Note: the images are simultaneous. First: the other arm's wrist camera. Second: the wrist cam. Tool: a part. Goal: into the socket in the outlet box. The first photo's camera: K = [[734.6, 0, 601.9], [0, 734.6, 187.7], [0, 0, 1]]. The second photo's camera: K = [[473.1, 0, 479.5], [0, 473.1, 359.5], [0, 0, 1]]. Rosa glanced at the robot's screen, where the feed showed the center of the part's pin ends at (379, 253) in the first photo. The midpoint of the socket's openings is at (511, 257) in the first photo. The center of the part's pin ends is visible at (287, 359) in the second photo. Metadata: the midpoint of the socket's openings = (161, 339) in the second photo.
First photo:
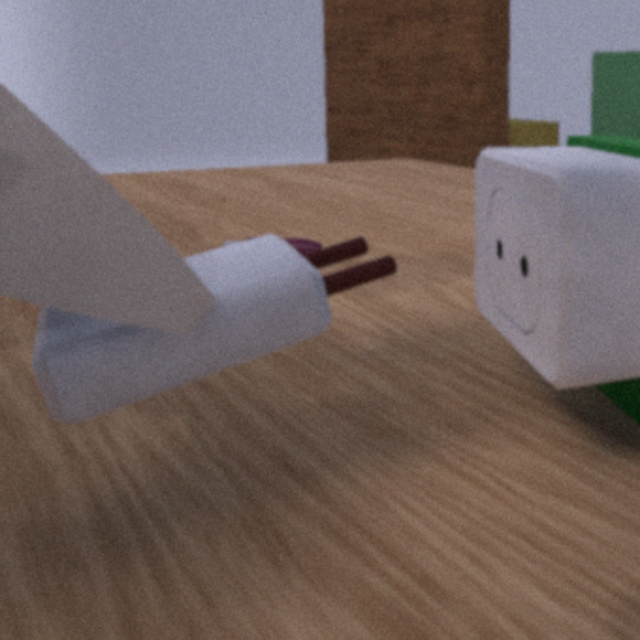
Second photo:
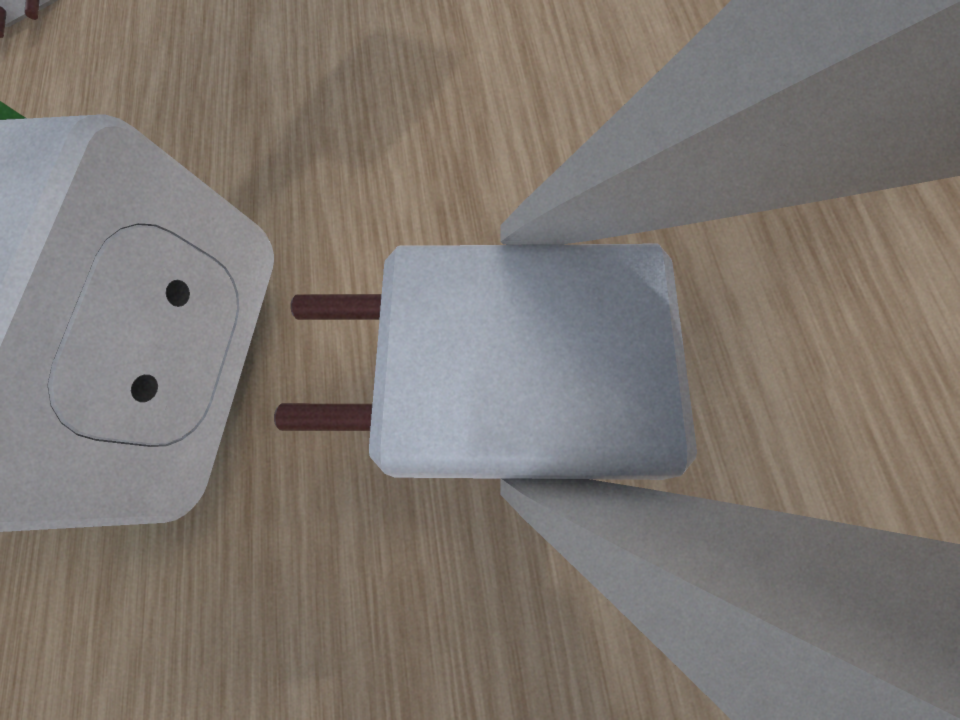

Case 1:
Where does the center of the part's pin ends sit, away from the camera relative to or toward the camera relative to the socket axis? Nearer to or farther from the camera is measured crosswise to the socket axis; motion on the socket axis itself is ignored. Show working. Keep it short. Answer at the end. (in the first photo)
The first photo: tip at (379, 253), socket at (511, 257)
The second photo: tip at (287, 359), socket at (161, 339)
Let g be the gap along the axis, d the offset away from the first photo's camera, and s the offset downward in the first photo
s ≈ -3.1 mm
In the first photo it looks 29.6 mm out along the axis: 0.95 g + 0.31 d = 29.6
In the second photo it looks 0.8 mm across the axis (down is positive): 1.0 d - 0.02 s = 0.8
Solving: g = 30.9 mm, d = 0.7 mm
Answer: away

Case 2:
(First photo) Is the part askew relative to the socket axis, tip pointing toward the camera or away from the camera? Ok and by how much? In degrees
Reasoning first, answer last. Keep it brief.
If it were straight, the part would be seen about 82° from end-on
It's seen about 76° from end-on
Its rear end leans 82 - 76 = 6° toward the camera, so its tip points away from the camera
Answer: away, 6°

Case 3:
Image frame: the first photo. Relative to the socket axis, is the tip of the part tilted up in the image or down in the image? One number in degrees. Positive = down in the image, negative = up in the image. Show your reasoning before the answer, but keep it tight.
Tip at (379, 253)
50 mm back along its center line: (125, 334)
If it were straight, that would be at (117, 271)
The difference has a component of 63.1 px down in the image
At about 5.19 px/mm, that's 63.1 / 5.19 = 12.2 mm
Its rear end leans asin(12.2 / 50) = 14° that way, so its tip points up in the image
Answer: -14

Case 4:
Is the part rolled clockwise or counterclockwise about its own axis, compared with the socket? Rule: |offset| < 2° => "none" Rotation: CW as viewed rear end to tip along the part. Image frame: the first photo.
clockwise

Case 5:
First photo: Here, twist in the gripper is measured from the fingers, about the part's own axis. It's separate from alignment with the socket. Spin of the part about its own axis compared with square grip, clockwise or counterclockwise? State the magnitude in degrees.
clockwise, 18°
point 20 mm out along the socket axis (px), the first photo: (428, 263)
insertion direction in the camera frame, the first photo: [0.90, -0.03, 0.43]
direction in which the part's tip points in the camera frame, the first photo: [0.81, -0.26, 0.53]
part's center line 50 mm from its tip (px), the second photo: (592, 359)
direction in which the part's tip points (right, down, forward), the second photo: [-1.00, 0.00, 0.03]
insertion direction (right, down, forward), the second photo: [-0.95, -0.10, 0.28]
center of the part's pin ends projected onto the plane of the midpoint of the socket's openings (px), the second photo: (145, 342)
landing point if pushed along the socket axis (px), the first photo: (509, 244)
